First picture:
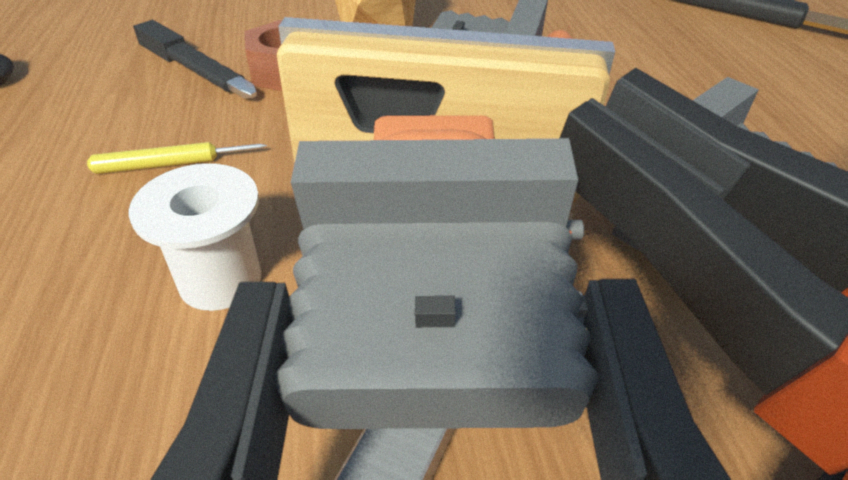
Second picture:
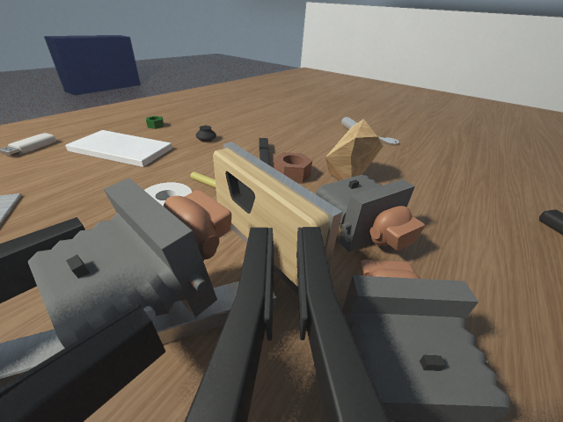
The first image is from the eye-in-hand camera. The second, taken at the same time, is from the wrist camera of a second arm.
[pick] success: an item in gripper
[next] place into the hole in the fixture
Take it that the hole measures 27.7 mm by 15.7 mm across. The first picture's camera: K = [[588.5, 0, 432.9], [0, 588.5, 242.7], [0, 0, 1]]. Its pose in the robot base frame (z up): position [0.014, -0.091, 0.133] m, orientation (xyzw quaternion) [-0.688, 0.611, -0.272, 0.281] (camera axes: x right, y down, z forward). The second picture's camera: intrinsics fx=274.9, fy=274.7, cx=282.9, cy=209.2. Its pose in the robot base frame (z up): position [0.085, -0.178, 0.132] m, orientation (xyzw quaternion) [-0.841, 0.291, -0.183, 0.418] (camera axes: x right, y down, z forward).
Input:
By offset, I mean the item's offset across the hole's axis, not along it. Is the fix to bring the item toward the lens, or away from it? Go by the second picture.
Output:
Away from the lens, 14.6 mm.
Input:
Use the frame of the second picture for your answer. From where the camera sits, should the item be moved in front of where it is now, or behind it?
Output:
behind
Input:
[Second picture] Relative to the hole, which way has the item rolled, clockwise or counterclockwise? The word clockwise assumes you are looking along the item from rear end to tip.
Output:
counterclockwise
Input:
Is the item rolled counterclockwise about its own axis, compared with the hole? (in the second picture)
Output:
yes
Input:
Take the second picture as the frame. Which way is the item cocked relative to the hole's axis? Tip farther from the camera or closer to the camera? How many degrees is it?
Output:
1° farther
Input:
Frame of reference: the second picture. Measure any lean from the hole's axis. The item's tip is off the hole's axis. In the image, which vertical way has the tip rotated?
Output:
Up
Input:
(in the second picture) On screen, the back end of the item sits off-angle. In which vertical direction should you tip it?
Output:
Up
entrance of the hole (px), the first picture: (389, 107)
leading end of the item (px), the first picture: (434, 139)
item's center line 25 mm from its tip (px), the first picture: (434, 218)
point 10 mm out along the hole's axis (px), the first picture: (383, 127)
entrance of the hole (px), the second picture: (239, 194)
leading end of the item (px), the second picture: (217, 211)
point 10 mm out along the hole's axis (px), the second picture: (223, 199)
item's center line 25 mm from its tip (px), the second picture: (168, 240)
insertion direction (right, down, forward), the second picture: [0.76, -0.34, 0.55]
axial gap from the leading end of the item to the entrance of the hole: 21.5 mm
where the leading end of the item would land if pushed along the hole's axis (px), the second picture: (254, 197)
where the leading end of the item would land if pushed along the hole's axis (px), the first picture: (442, 93)
